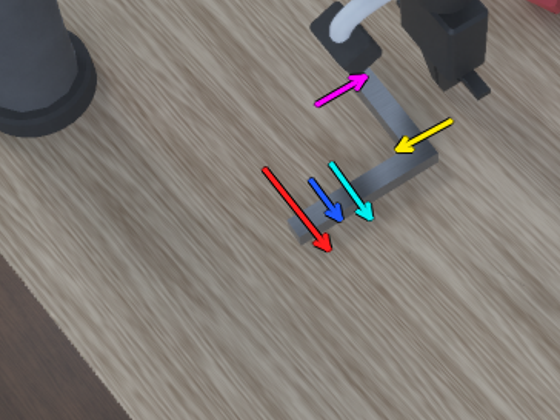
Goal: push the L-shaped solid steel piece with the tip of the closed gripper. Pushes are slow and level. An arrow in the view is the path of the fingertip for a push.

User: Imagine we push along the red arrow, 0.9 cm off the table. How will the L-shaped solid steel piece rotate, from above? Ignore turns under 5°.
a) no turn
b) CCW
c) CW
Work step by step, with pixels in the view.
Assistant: The push goes from (265, 169) to (328, 248).
In the view, it goes mostly down.
The center of mass is at (373, 159).
The push's line passes left of the center of mass.
Pushing down, left of the center of mass, turns it counterclockwise.
Answer: b
